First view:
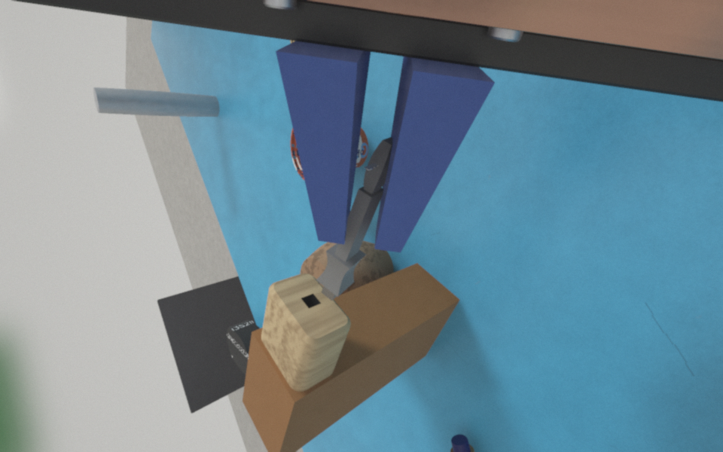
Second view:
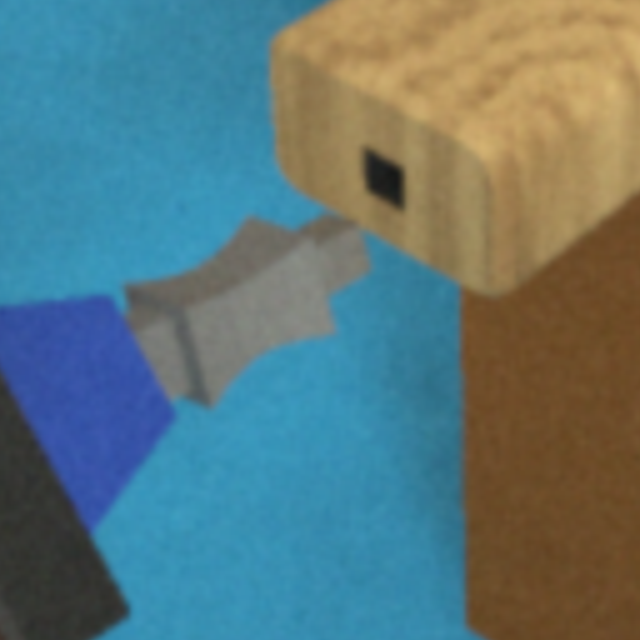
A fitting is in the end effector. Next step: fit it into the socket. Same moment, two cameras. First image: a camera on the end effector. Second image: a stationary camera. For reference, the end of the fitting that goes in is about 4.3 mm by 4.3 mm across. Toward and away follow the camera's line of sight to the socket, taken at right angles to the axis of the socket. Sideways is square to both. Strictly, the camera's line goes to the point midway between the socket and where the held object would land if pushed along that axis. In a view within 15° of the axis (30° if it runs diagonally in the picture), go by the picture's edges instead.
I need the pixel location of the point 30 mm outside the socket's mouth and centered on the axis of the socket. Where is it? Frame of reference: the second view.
[86, 383]
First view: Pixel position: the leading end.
[330, 293]
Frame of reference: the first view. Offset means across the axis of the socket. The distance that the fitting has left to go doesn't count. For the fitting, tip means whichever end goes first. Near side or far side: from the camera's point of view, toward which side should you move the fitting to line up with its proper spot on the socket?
Near side
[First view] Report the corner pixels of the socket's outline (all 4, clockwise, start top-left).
[300, 298], [313, 293], [321, 303], [308, 308]
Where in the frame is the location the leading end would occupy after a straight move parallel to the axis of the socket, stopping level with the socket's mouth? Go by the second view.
[370, 226]
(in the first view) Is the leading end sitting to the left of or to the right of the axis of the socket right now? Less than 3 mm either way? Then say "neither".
Right
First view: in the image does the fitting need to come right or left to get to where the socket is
left
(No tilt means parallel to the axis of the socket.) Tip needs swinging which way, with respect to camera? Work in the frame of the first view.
Toward the camera.
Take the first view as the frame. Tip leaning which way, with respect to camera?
Away from the camera.
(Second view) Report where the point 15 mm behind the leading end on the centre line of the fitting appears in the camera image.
[197, 328]
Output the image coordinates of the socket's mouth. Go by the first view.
[311, 300]
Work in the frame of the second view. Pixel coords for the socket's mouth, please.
[384, 179]
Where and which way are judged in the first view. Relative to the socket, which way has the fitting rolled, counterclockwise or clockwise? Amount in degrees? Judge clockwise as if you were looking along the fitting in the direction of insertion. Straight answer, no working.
Counterclockwise, 17°
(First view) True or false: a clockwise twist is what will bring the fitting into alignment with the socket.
True
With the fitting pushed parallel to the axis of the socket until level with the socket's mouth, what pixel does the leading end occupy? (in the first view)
[328, 298]
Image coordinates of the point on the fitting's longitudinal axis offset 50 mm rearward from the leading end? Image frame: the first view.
[387, 151]
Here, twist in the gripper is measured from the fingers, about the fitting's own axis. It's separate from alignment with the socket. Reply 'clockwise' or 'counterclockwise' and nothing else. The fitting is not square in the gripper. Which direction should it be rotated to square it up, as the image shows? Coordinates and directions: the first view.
counterclockwise
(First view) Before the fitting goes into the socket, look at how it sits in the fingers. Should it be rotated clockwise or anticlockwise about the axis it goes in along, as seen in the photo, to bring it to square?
It should be rotated anticlockwise.
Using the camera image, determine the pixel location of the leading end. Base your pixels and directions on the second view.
[349, 240]
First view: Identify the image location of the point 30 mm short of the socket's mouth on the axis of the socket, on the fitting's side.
[332, 220]
